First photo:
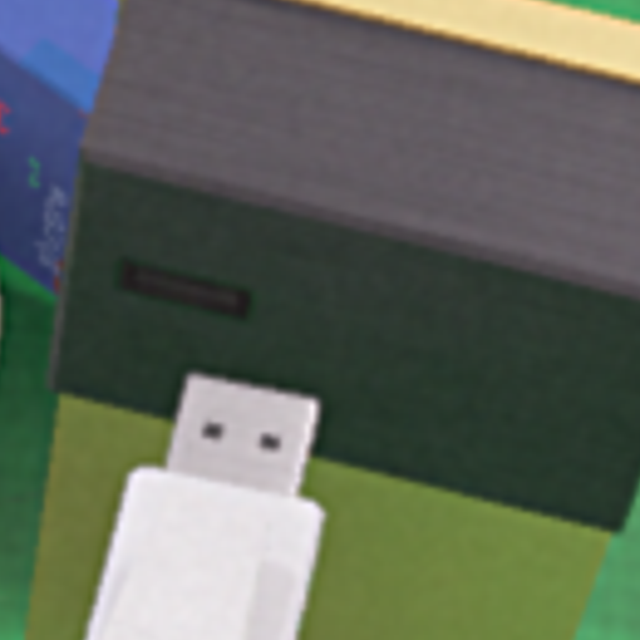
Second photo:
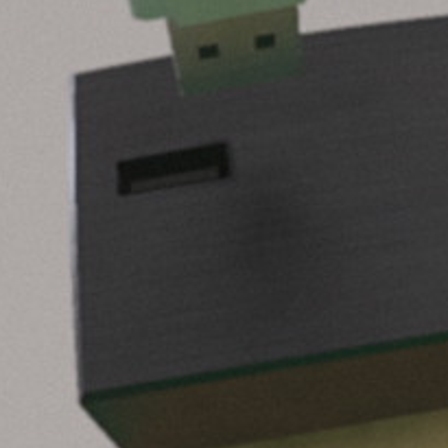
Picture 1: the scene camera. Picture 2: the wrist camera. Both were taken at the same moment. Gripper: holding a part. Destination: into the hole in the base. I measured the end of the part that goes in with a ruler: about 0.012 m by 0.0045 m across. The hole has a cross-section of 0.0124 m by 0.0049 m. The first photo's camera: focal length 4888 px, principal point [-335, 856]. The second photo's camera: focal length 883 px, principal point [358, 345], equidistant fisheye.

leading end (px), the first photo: [252, 400]
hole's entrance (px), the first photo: [185, 289]
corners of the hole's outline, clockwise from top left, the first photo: [123, 259], [252, 291], [246, 319], [118, 287]
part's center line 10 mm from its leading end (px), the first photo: [230, 488]
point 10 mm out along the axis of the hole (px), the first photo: [159, 377]
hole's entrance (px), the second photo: [172, 169]
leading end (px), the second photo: [239, 71]
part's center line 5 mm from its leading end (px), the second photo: [234, 35]
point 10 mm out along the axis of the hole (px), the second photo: [154, 112]
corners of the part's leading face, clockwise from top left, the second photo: [177, 67], [294, 46], [303, 77], [181, 99]
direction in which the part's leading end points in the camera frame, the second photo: [-0.01, 0.44, 0.90]
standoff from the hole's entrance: 11.3 mm
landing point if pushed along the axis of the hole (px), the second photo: [250, 138]
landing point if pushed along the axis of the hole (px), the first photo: [280, 300]
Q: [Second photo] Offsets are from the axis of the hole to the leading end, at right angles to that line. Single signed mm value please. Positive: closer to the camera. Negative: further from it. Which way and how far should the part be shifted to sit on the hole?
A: 1.4
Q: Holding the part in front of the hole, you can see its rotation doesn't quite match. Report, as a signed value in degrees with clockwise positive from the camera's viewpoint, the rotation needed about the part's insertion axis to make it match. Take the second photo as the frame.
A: +3 degrees
